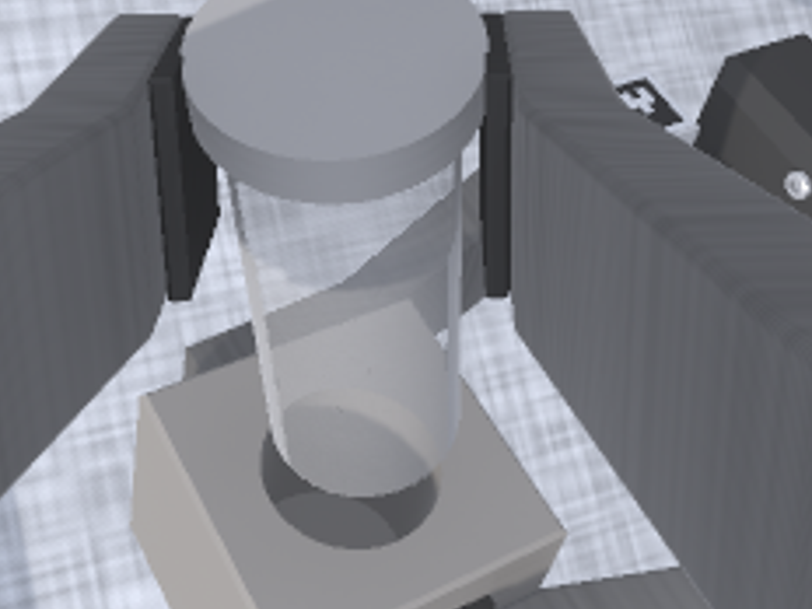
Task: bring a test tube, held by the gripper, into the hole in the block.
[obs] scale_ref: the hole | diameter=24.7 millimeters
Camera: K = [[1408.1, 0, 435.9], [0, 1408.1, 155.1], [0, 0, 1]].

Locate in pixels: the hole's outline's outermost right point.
(440, 489)
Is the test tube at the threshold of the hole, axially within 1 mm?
No
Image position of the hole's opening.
(352, 465)
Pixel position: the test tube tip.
(365, 416)
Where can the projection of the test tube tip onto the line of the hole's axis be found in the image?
(365, 416)
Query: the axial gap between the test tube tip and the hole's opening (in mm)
12.0 mm
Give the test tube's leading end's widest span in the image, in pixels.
169 px
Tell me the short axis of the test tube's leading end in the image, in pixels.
145 px
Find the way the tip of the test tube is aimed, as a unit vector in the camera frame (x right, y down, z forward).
[0.01, 0.67, 0.74]
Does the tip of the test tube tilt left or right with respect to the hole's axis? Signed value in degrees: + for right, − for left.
11
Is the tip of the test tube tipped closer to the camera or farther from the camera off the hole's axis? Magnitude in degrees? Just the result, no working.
Farther, 4°
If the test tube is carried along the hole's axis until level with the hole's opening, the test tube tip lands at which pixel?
(352, 464)
